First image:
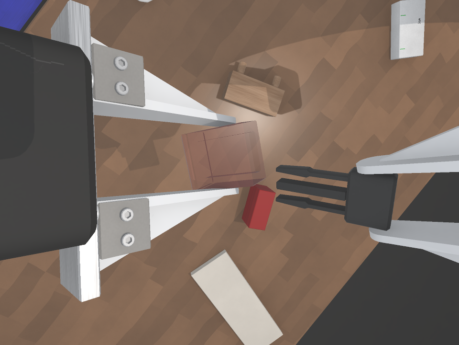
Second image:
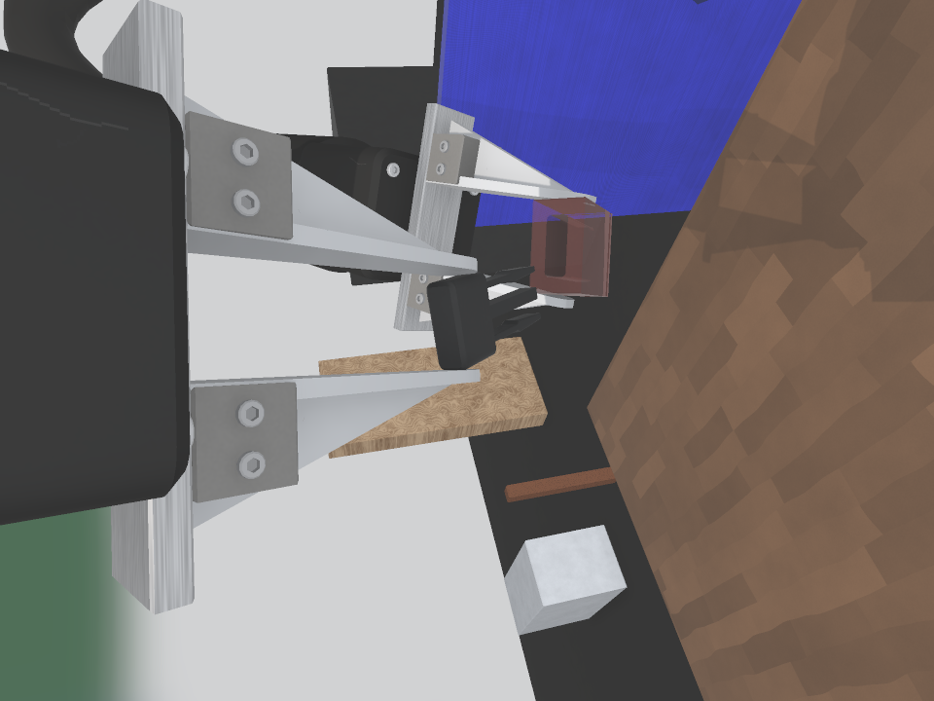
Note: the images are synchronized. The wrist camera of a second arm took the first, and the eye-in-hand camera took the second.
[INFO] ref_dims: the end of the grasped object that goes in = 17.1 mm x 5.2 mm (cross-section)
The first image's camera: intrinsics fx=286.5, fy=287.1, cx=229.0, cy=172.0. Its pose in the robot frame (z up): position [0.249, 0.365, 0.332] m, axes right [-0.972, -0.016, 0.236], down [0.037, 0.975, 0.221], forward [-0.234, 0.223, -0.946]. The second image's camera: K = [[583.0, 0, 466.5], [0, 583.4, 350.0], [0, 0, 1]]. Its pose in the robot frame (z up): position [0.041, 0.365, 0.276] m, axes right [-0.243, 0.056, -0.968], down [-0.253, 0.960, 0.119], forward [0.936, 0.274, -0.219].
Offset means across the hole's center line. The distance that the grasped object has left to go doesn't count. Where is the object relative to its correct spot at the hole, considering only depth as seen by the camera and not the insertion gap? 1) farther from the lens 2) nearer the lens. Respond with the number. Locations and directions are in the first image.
2
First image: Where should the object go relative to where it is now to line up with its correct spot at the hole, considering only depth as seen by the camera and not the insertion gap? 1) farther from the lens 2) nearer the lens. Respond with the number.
1
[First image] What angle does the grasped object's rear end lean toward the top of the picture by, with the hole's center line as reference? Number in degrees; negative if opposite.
-13
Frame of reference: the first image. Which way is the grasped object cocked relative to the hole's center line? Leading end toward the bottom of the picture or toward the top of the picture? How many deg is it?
up, 13°
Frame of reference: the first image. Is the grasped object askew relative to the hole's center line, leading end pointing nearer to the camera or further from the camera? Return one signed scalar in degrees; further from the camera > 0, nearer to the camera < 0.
+3
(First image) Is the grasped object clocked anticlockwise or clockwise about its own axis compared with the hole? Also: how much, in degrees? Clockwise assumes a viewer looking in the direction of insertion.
anticlockwise, 5°
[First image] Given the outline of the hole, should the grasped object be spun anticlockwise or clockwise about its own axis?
clockwise
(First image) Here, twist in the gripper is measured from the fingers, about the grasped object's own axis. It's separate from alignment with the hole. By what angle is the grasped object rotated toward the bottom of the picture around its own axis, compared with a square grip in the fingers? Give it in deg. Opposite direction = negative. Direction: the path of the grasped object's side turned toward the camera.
-1
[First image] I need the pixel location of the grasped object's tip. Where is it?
[278, 183]
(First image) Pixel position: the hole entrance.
[255, 151]
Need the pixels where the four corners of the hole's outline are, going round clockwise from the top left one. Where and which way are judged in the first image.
[248, 132], [254, 131], [261, 170], [255, 173]
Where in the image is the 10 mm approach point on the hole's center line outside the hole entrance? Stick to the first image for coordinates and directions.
[275, 149]
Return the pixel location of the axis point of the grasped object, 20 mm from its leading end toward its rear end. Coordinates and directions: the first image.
[325, 190]
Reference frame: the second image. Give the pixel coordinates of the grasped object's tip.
[529, 293]
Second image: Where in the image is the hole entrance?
[556, 245]
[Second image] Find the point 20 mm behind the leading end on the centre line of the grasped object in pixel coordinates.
[495, 307]
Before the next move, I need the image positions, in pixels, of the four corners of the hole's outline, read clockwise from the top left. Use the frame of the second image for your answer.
[546, 215], [568, 214], [565, 277], [544, 277]
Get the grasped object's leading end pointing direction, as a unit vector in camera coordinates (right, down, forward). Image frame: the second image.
[0.53, -0.26, 0.81]
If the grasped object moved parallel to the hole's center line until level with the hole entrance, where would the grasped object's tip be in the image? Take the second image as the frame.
[541, 294]
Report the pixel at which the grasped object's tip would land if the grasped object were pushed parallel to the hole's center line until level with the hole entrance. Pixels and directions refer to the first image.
[257, 184]
